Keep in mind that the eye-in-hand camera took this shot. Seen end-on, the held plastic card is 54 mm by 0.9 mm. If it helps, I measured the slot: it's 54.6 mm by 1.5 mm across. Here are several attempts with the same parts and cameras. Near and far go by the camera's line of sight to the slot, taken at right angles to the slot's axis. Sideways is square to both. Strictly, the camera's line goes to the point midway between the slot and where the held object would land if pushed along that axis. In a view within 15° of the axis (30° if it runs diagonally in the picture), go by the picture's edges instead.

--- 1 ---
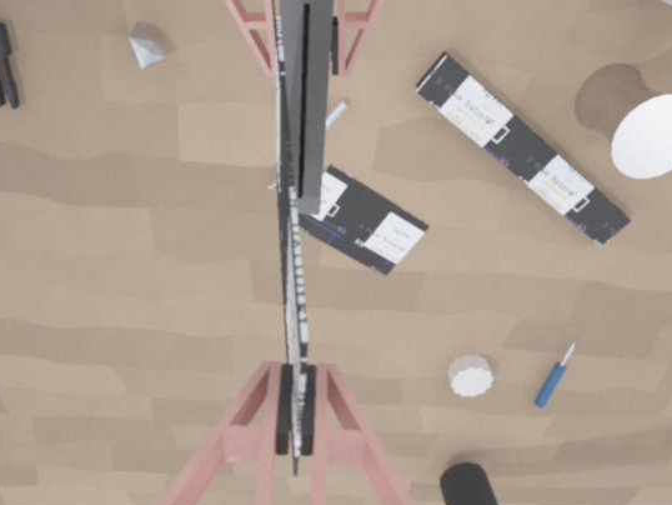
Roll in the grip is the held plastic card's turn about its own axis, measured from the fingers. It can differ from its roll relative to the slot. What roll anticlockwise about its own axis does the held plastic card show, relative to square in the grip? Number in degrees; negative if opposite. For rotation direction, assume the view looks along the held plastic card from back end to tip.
-1
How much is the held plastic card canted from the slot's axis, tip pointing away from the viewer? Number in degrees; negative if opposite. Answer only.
-9

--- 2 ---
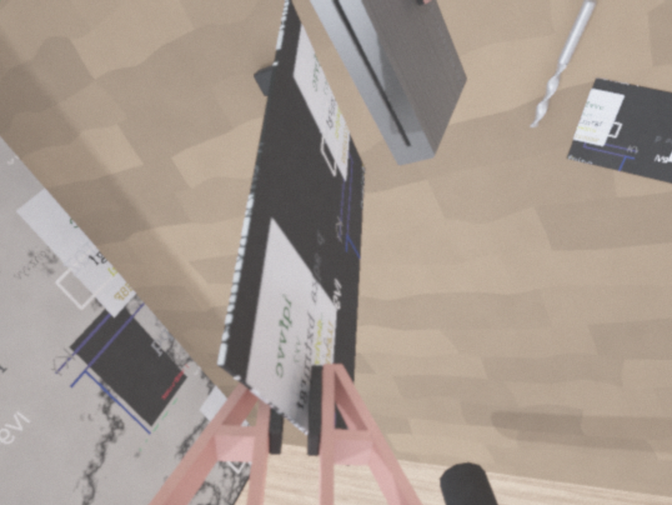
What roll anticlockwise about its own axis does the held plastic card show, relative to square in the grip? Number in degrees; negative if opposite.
24

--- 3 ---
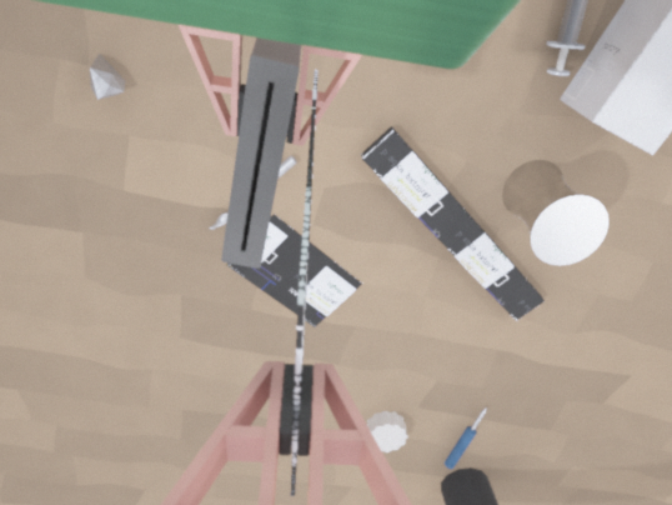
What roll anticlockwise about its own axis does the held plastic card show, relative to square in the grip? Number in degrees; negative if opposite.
0
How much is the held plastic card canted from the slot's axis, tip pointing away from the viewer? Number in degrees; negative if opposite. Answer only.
-4

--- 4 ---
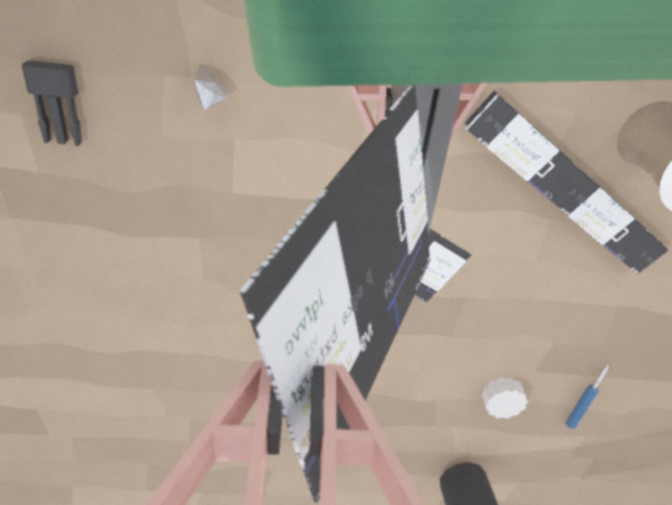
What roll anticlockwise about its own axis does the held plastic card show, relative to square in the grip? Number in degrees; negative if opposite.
15
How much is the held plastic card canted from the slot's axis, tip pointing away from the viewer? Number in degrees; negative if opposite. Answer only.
7

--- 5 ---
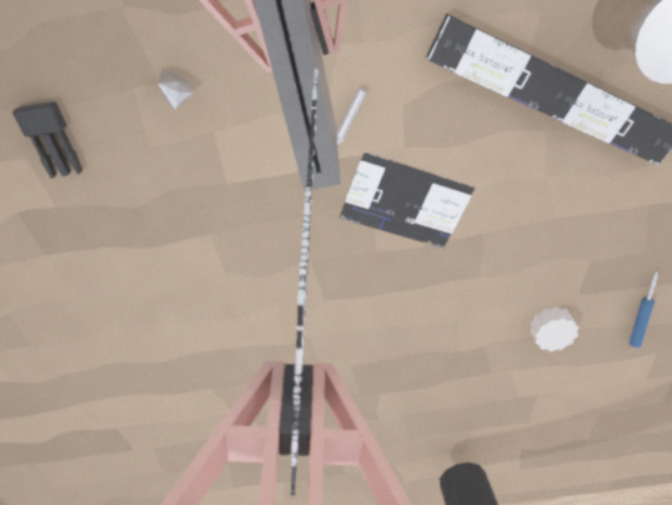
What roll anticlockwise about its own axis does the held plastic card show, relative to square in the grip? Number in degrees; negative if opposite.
0
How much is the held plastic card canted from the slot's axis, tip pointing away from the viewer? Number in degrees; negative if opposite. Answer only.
0

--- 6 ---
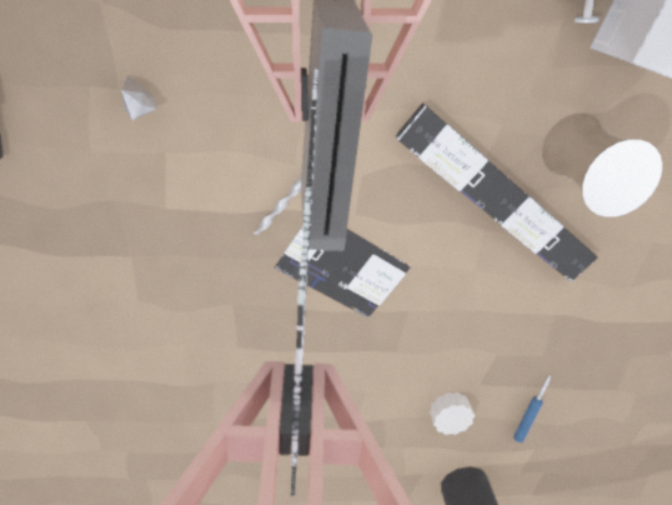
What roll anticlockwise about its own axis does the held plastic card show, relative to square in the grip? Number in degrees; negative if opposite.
0
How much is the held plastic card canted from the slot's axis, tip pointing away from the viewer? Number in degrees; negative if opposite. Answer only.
-4

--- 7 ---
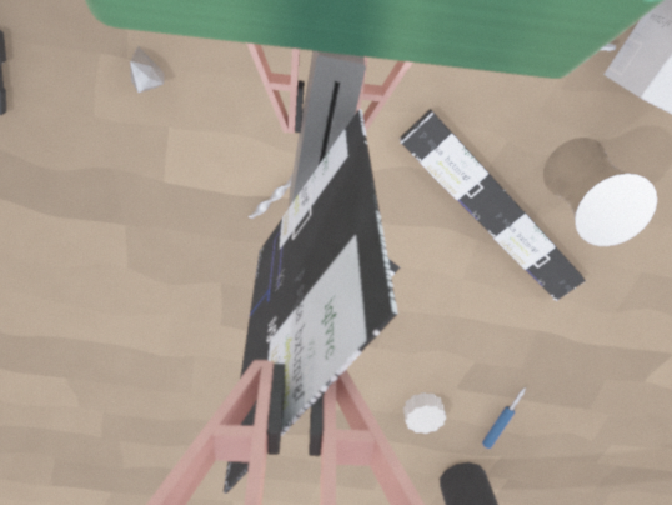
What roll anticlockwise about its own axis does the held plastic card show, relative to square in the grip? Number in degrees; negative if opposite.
-30
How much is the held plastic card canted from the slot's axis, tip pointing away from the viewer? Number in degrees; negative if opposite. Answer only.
4

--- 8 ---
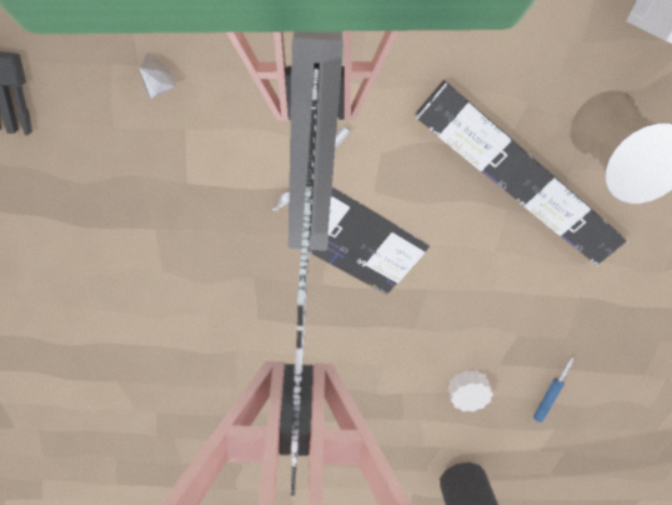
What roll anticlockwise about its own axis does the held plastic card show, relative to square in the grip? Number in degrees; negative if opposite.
0
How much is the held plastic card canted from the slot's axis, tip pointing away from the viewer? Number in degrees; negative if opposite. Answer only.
0
